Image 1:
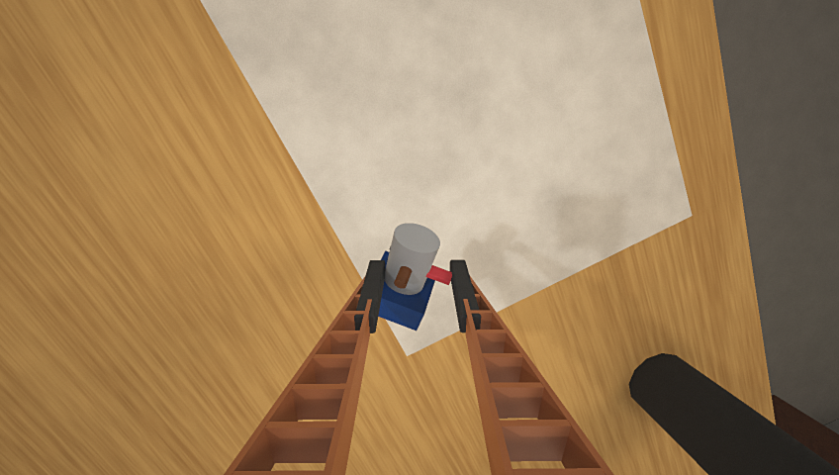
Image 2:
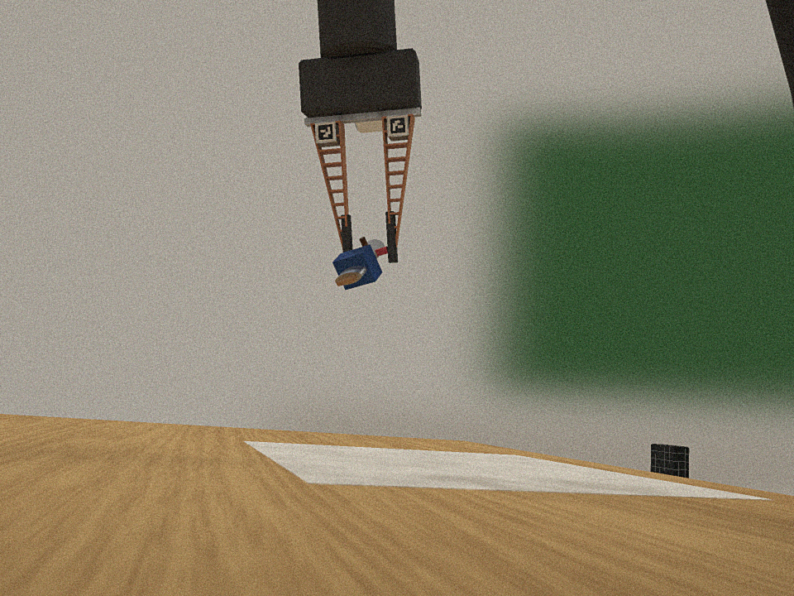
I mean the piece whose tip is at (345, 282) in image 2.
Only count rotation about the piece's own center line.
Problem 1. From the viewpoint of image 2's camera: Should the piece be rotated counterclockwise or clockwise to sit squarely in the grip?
Clockwise
